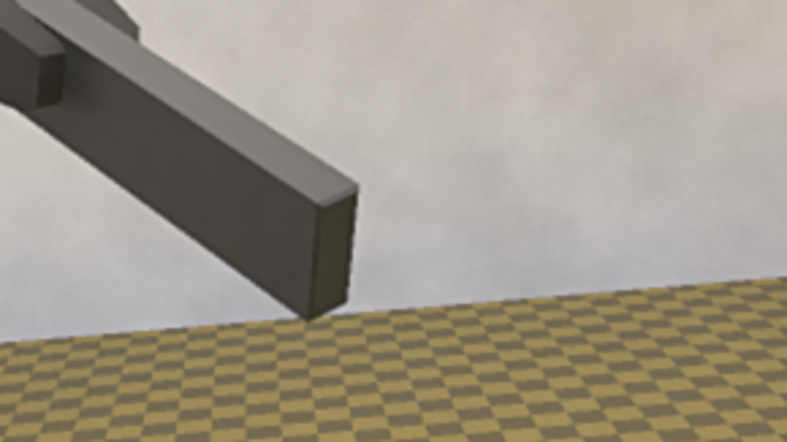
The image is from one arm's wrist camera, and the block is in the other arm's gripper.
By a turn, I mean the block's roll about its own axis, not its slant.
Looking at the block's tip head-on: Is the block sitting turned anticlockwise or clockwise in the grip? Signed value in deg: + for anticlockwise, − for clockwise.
9
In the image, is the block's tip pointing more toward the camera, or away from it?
Toward
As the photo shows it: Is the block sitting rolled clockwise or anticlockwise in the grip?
Anticlockwise
